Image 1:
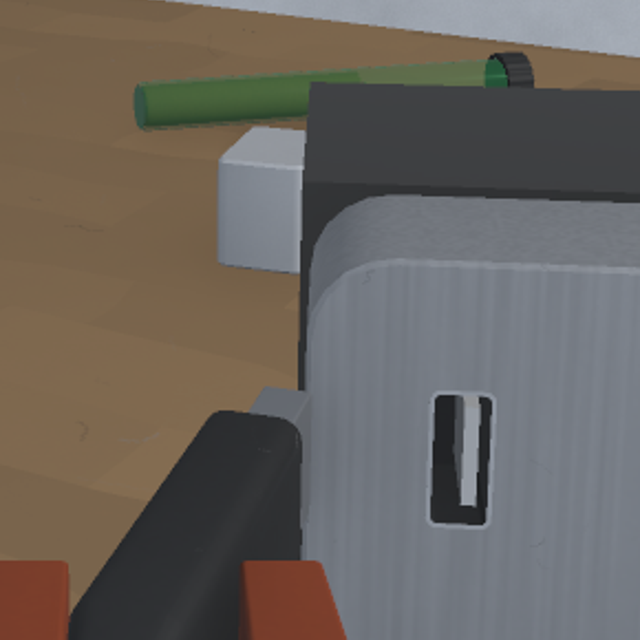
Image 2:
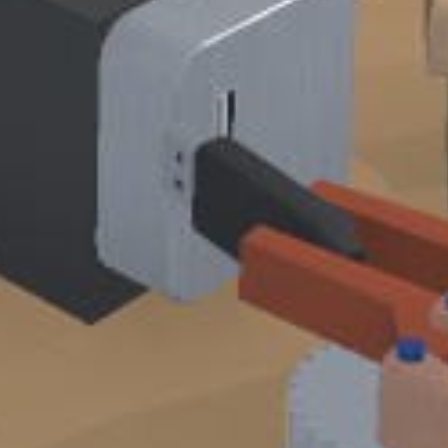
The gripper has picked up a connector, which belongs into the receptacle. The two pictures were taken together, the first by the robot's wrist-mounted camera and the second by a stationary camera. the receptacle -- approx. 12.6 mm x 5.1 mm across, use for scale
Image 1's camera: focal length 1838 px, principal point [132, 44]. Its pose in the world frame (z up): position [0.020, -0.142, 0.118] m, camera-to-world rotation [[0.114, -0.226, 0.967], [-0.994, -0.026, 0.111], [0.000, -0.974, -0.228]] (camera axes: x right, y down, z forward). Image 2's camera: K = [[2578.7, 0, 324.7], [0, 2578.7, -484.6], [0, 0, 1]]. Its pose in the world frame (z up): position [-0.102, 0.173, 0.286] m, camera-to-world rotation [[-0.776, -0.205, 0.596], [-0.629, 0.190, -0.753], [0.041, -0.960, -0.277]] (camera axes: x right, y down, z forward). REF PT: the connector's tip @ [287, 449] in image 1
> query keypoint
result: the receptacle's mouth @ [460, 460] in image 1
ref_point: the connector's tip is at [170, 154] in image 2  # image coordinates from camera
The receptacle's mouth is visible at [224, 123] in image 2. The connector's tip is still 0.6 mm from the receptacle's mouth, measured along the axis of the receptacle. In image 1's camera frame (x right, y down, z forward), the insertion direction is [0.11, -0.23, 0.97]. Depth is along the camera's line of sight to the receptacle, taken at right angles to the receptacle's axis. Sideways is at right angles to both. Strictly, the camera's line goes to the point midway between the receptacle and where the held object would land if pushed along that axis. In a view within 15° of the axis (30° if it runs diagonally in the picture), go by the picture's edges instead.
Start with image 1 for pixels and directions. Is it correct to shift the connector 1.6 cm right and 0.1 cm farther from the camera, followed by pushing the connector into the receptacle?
Not yet. Swing the connector's rear end 12 degrees right, pivoting on its tip. Then make that move, and slide it straight in.
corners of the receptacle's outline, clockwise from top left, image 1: [434, 394], [492, 396], [486, 525], [429, 522]
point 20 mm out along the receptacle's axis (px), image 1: [475, 572]
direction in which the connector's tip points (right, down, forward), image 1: [0.32, -0.21, 0.93]
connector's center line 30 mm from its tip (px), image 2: [272, 226]
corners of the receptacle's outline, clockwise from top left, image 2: [216, 98], [234, 88], [232, 148], [214, 158]
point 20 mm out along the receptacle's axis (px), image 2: [308, 161]
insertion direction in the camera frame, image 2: [-0.78, -0.21, 0.60]
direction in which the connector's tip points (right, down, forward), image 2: [-0.63, -0.23, 0.74]
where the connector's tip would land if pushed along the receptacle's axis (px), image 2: [168, 152]
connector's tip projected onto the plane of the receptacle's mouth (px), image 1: [287, 446]
